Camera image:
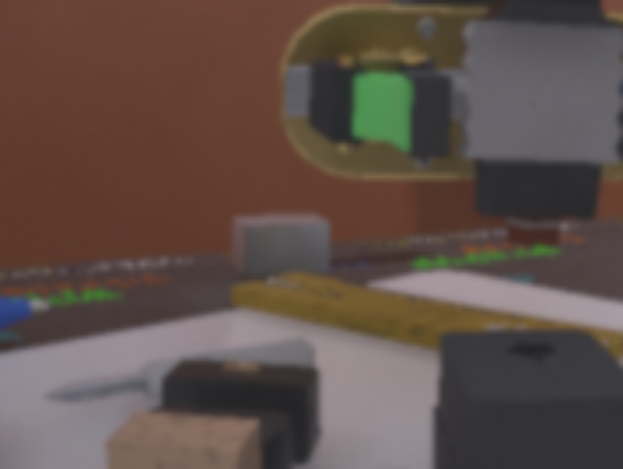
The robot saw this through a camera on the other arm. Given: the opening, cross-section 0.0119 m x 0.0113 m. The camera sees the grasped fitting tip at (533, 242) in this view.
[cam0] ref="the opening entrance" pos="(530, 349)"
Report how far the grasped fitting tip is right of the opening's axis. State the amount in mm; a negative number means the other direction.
-0.1

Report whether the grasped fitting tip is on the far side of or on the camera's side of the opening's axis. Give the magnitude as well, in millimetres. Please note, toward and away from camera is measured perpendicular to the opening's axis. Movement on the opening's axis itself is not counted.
Hard to tell from this view: somewhere between 3.0 mm to the camera's side and 10.0 mm to the far side. A closer look or another angle would help.

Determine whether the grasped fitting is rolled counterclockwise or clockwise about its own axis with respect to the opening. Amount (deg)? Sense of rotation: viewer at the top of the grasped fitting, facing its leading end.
Unclear from this view: probably between 20.0° clockwise and 11.0° counterclockwise. I'd look again from closer, or from another side.

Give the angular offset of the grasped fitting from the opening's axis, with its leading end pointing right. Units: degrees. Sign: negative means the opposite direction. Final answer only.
-1.0
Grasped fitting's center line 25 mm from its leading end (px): (539, 126)
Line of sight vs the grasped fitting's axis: 80.0°
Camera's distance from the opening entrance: 26.9 cm
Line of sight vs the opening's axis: 74.8°
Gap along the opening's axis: 23.7 mm
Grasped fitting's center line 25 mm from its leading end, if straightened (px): (537, 126)
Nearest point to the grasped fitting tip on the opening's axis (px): (534, 242)
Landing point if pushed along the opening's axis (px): (530, 349)
